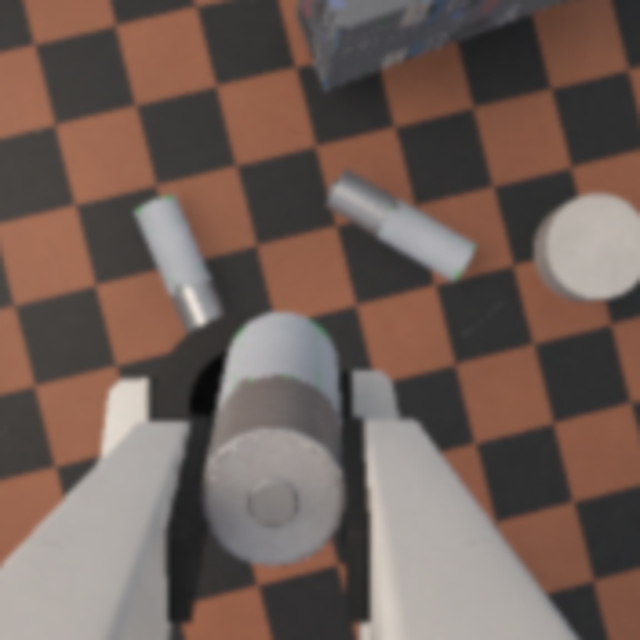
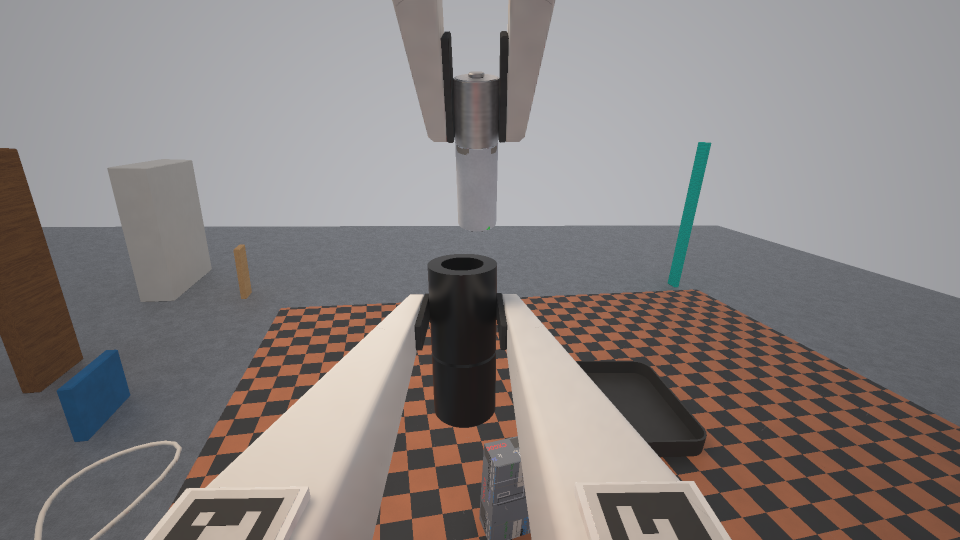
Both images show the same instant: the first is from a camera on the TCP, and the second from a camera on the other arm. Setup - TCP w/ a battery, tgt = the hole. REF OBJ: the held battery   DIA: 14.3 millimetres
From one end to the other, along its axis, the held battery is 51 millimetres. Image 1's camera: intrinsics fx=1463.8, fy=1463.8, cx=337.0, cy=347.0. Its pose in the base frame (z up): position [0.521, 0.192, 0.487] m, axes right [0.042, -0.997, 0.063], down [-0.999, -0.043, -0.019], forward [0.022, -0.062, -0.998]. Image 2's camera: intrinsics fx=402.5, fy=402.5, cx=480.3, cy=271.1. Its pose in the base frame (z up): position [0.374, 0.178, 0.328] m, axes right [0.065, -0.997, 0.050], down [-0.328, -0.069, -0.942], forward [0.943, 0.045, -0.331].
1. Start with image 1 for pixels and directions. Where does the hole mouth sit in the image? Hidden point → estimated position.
(246, 404)
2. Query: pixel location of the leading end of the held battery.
(282, 364)
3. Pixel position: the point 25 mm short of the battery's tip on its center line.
(278, 422)
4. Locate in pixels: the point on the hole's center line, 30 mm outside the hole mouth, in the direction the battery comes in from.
(233, 409)
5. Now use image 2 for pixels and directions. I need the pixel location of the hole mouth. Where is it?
(462, 263)
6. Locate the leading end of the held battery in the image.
(477, 223)
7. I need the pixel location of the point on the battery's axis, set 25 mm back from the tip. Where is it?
(476, 157)
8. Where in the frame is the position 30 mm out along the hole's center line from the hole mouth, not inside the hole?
(460, 182)
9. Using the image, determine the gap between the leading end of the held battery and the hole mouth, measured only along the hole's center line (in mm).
14.3
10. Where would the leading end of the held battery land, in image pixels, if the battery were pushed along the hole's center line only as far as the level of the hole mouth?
(477, 259)
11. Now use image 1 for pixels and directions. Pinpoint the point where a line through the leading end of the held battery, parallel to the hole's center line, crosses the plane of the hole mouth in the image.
(285, 365)
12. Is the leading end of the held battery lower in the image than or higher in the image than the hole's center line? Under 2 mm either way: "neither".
Higher
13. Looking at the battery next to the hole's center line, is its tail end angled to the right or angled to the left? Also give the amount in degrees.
1 deg right
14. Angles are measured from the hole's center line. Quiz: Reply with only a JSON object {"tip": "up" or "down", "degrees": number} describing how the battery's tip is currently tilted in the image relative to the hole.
{"tip": "up", "degrees": 16}
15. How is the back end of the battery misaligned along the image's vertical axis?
Tilted down
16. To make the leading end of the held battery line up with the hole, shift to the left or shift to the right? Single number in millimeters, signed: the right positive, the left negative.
-5.5
